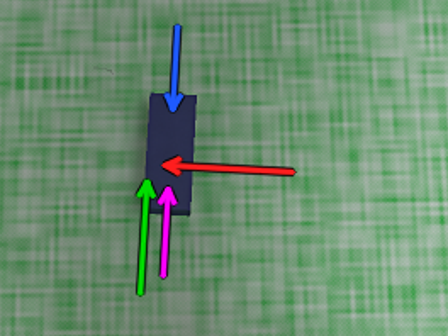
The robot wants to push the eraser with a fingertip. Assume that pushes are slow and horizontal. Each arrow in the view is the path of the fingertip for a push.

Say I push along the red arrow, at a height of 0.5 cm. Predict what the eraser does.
It slides, and turns clockwise by about 40° (seen from above).
